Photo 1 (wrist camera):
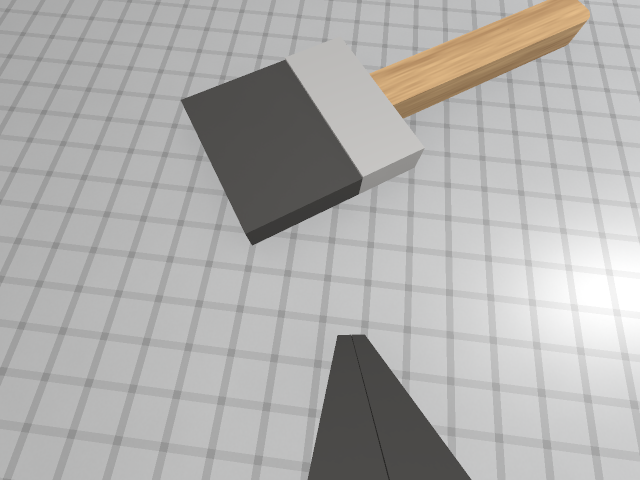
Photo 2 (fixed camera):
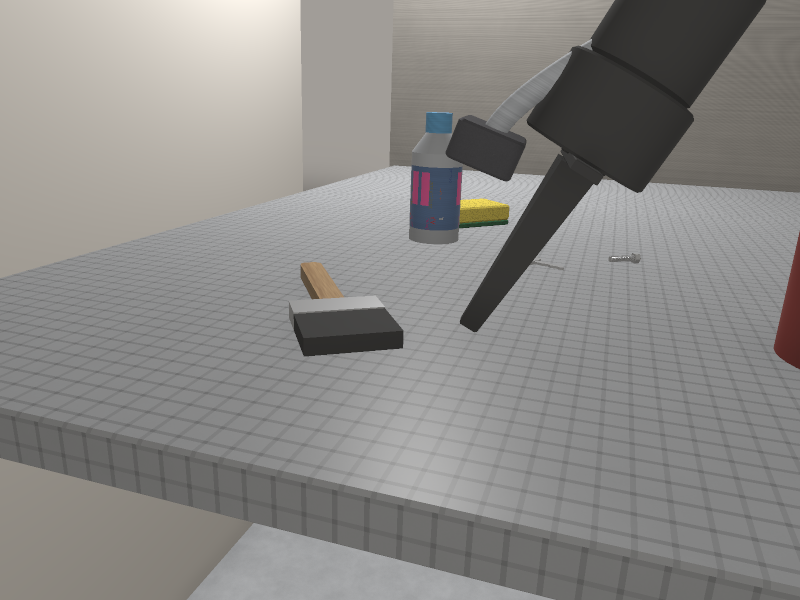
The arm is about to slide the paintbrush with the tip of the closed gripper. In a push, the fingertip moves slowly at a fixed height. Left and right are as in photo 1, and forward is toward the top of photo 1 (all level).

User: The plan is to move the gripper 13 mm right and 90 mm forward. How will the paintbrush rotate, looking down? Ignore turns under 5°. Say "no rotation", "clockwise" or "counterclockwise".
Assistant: no rotation

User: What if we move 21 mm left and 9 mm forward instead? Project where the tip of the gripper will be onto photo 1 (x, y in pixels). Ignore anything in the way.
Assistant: [281, 323]
